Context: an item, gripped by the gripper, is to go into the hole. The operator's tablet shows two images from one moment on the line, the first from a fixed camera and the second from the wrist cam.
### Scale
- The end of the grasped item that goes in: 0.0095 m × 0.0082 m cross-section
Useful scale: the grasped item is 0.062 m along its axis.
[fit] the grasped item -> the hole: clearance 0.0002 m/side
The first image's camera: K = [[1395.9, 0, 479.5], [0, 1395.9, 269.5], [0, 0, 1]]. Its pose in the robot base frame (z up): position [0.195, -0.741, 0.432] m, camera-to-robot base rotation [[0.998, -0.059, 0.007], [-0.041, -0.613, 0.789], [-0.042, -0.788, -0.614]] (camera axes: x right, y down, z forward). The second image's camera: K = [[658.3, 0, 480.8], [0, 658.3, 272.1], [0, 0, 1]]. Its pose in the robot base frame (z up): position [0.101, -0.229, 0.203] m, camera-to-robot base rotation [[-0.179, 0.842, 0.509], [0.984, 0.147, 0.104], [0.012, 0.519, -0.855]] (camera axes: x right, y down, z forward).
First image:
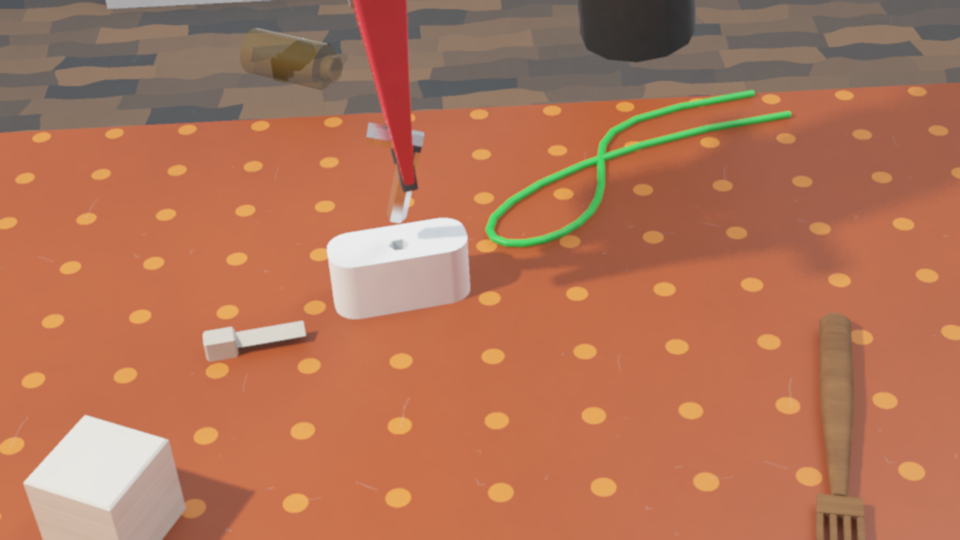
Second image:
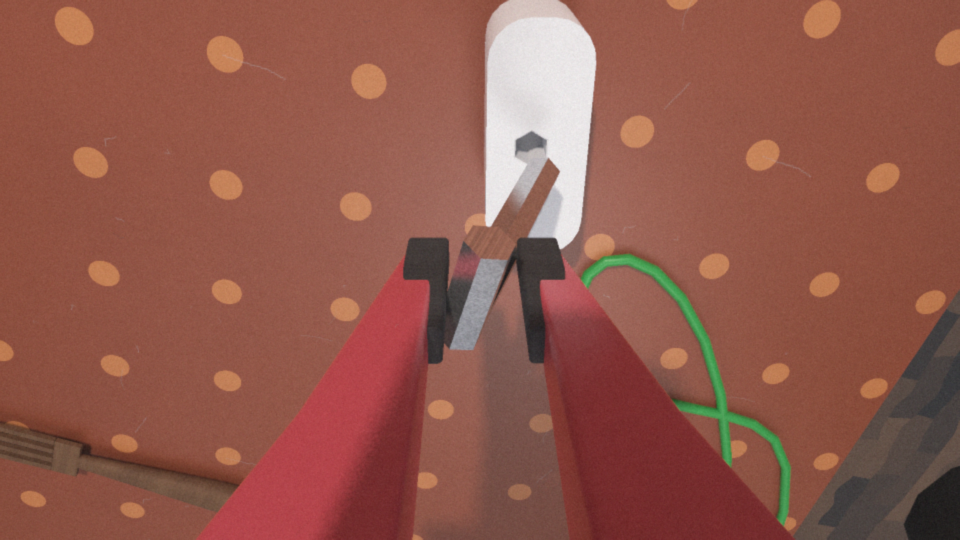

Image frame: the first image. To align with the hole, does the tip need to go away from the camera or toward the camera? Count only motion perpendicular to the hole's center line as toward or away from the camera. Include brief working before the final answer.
The first image: tip at [396, 216], hole at [399, 244]
The second image: tip at [543, 171], hole at [531, 149]
Let g be the gap along the axis, d the offset away from the first image's camera, and s the offset to the right in the first image
s ≈ -0.1 mm
In the first image it looks 13.5 mm out along the axis: 0.8 g + 0.6 d = 13.5
In the second image it looks 1.8 mm across the axis (right is positive): 0.94 d - 0.35 s = 1.8
Solving: g = 15.5 mm, d = 1.9 mm
So: toward
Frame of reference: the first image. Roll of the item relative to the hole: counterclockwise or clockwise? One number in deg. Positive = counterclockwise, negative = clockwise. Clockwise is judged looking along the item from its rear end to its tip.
-16
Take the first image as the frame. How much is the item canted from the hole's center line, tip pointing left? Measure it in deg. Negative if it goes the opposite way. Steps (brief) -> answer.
Tip at [396, 216]
50 mm back along its center line: [409, 150]
If it were straight, that would be at [387, 126]
The difference has a component of 19.8 px right
At about 2.23 px/mm, that's 19.8 / 2.23 = 8.9 mm
Its rear end leans asin(8.9 / 50) = 10° that way, so its tip points left
So: 10
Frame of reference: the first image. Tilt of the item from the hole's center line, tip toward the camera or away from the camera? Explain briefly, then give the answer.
If it were straight, the item would be seen about 55° from end-on
It's seen about 36° from end-on
Its rear end leans 55 - 36 = 19° toward the camera, so its tip points away from the camera
So: away
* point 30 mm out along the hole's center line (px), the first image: [394, 192]
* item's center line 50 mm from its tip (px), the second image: [476, 294]
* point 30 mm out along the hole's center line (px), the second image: [540, 195]
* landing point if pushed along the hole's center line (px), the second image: [538, 149]
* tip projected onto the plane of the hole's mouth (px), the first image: [398, 241]
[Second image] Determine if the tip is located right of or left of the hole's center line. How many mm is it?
right, 1.8 mm
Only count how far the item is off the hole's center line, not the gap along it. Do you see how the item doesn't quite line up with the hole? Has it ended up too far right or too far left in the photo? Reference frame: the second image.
It's ended up too far right.
